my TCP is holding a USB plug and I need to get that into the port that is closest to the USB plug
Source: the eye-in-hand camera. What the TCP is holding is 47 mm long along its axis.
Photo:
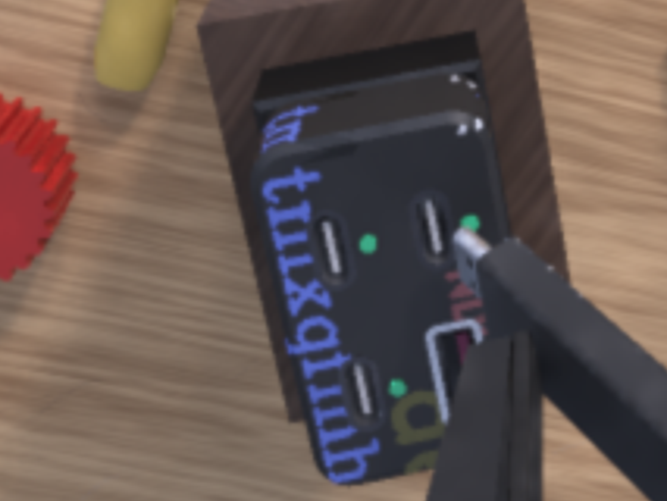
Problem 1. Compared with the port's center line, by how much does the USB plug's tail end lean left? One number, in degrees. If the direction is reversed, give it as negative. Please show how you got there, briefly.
Tip at [463, 253]
30 mm back along its center line: [642, 420]
If it were straight, that would be at [481, 421]
The difference has a component of 165.6 px right
At about 10.52 px/mm, that's 165.6 / 10.52 = 15.7 mm
Its tail end leans asin(15.7 / 30) = 32° that way, so its tip points left
Final answer: -32
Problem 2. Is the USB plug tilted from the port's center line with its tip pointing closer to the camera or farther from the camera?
Closer
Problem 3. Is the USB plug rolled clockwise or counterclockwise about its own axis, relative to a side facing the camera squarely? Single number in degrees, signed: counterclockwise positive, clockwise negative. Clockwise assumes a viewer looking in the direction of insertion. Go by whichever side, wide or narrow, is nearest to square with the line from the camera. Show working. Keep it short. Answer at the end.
Across its tip, its midline runs from [455, 258] to [472, 247]
Square to the camera, that would run from [456, 261] to [471, 244]
So it's rolled about 25° clockwise
Final answer: -25
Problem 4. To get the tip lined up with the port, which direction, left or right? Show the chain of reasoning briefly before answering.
Tip at [463, 253], port at [433, 230]
Gap along the axis ≈ 4.1 mm
Pushed straight in, it lands at [462, 235]
Its miss has a component of 27.9 px right
Scale that way ≈ 8.4 px/mm
Offset = 27.9 / 8.4 = 3.3 mm
Final answer: Left
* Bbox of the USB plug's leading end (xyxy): [452, 225, 475, 279]
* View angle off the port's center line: 28°
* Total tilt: 34°
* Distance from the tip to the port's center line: 3.5 mm
